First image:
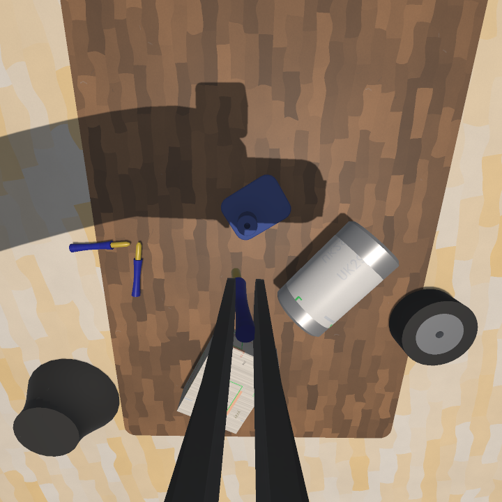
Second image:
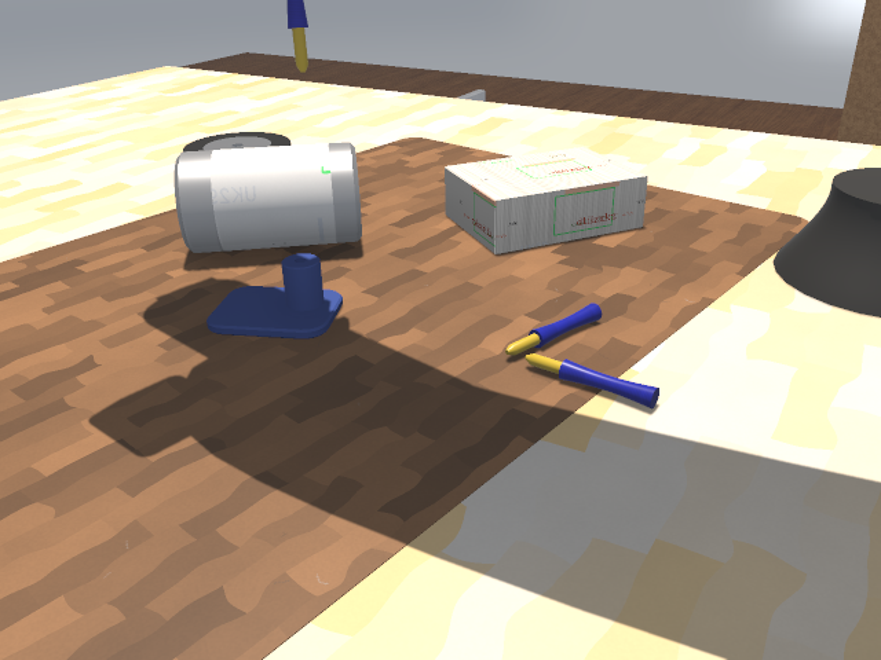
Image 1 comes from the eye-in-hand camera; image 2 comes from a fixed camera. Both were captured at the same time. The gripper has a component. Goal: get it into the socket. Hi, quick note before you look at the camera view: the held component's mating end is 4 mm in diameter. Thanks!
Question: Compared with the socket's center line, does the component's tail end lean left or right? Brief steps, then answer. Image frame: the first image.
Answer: Tip at (235, 269)
30 mm back along its center line: (241, 308)
If it were straight, that would be at (230, 301)
The difference has a component of 10.9 px right
At about 2.93 px/mm, that's 10.9 / 2.93 = 3.7 mm
Its tail end leans asin(3.7 / 30) = 7° that way, so its tip points left
Final answer: Right
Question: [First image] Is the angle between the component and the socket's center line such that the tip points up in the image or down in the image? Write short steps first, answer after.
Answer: Tip at (235, 269)
30 mm back along its center line: (241, 308)
If it were straight, that would be at (230, 301)
The difference has a component of 7.1 px down in the image
At about 2.62 px/mm, that's 7.1 / 2.62 = 2.7 mm
Its tail end leans asin(2.7 / 30) = 5° that way, so its tip points up in the image
Final answer: Up
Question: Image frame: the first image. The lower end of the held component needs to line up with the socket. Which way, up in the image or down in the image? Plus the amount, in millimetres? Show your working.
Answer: Tip at (235, 269), socket at (247, 225)
Gap along the axis ≈ 65.1 mm
Pushed straight in, it lands at (240, 234)
Its miss has a component of 8.5 px down in the image
Scale that way ≈ 1.47 px/mm
Offset = 8.5 / 1.47 = 5.8 mm
Final answer: 5.8 mm up
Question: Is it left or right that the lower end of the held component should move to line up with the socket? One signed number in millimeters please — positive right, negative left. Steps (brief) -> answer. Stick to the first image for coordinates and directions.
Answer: Tip at (235, 269), socket at (247, 225)
Gap along the axis ≈ 65.1 mm
Pushed straight in, it lands at (240, 234)
Its miss has a component of 7.0 px left
Scale that way ≈ 1.51 px/mm
Offset = 7.0 / 1.51 = 4.6 mm
Final answer: 4.6
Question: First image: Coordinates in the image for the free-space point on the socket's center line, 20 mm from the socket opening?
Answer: (246, 233)
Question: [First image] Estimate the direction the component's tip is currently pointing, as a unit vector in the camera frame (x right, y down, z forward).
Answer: [-0.13, -0.38, 0.92]
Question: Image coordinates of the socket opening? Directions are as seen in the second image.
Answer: (300, 260)
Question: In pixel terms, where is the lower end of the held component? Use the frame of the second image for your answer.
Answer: (303, 72)
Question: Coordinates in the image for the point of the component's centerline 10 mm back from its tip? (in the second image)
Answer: (299, 39)
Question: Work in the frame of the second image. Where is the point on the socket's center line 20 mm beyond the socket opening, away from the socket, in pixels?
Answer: (294, 207)
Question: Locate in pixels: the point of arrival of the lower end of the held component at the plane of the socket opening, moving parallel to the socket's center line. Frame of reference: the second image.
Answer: (321, 258)
